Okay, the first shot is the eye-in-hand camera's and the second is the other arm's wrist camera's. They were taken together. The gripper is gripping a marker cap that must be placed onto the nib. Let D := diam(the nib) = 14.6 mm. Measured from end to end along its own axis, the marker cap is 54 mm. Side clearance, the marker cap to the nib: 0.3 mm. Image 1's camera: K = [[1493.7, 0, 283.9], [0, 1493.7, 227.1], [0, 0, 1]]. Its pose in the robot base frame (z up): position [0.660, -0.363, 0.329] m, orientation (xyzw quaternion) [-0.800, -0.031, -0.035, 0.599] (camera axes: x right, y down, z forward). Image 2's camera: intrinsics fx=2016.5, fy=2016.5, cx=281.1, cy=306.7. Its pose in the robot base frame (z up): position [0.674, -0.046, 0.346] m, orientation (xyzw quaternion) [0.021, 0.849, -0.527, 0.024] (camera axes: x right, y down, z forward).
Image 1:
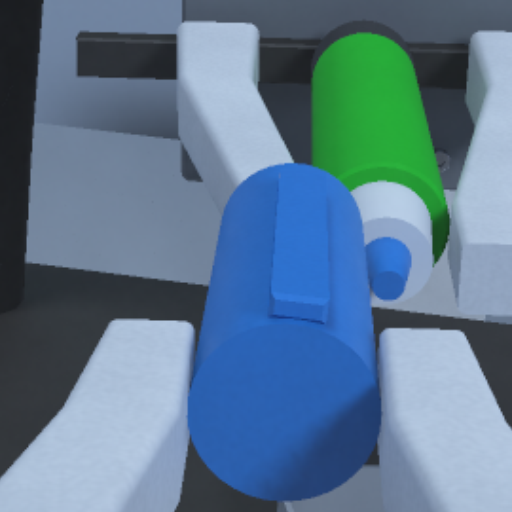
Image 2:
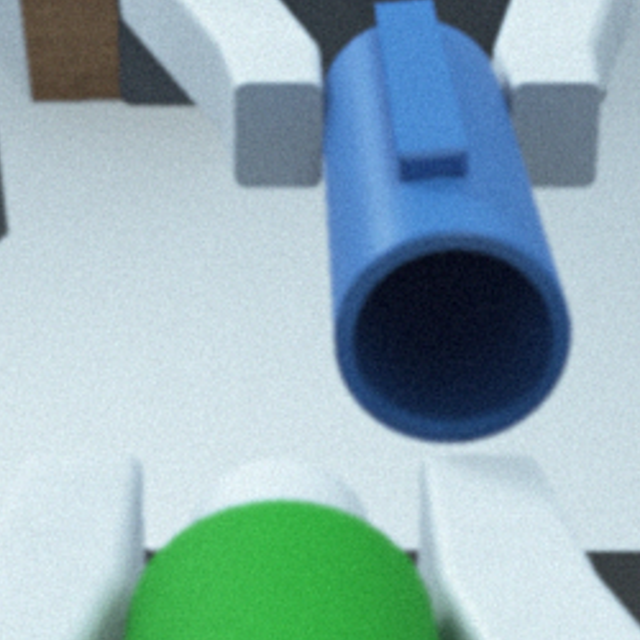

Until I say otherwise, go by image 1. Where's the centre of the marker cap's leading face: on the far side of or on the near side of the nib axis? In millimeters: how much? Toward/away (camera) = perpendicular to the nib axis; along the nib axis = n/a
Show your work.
Image 1: leading end at [291, 230], nib at [388, 286]
Image 2: leading end at [453, 341], nib at [279, 490]
Let g be the gap along the axis, d the offset away from image 1's camera, and s the offset to the right in image 1
s ≈ -12.2 mm
In image 1 it looks -8.4 mm out along the axis: 0.41 g + 0.91 d + 0.07 s = -8.4
In image 2 it looks 11.1 mm out along the axis: 0.44 g - 0.89 d + 0.09 s = 11.1
Solving: g = 5.7 mm, d = -10.9 mm
Final answer: Near side, 10.9 mm
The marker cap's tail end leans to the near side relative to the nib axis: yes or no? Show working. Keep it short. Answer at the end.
If it were straight, the marker cap would be seen about 22° from end-on
It's seen about 18° from end-on
Its tail end leans 22 - 18 = 4° to the near side, so its leading end points to the far side
Final answer: Yes
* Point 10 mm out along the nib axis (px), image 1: [392, 317]
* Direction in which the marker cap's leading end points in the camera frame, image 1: [0.02, -0.31, 0.95]
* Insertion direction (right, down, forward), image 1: [0.02, -0.37, 0.93]
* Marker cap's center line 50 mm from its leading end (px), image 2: [413, 121]
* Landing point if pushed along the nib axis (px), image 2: [459, 370]
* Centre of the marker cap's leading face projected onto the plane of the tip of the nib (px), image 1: [292, 214]
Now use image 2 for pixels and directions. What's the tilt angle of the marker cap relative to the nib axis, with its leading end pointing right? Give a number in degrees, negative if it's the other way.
-1
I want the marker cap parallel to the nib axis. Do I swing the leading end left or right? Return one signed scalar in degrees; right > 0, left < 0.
1
